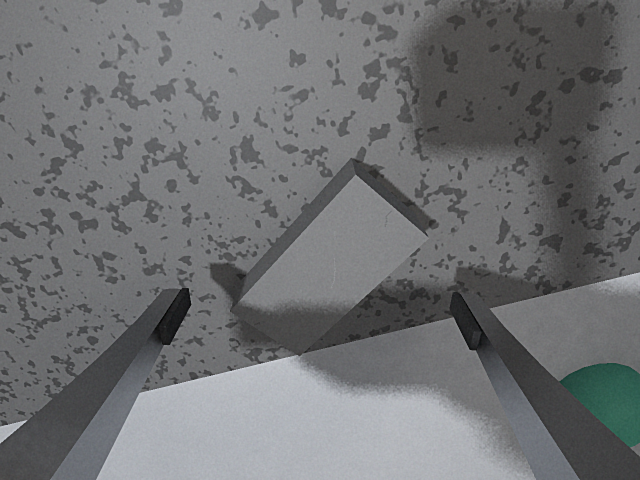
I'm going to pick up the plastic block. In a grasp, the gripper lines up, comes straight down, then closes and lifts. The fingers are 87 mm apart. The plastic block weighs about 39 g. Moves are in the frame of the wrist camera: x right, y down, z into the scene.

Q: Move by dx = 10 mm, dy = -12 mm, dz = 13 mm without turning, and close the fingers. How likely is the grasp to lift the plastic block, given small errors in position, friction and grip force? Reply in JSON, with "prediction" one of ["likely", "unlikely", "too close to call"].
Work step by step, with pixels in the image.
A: Open fingertips: [230, 257] and [465, 261]
Their height above the table: 7 mm
Way in: clear.
The fingers overlap it by 14 mm from their tips.
Width at the pads: 43 mm
Once gripped, the pads press on it about 20° from head-on.
Weight: about 39 g
Center of mass: [324, 261], 1 mm horizontally from the middle of where it's gripped
The pads can hold that.
Answer: {"prediction": "likely"}
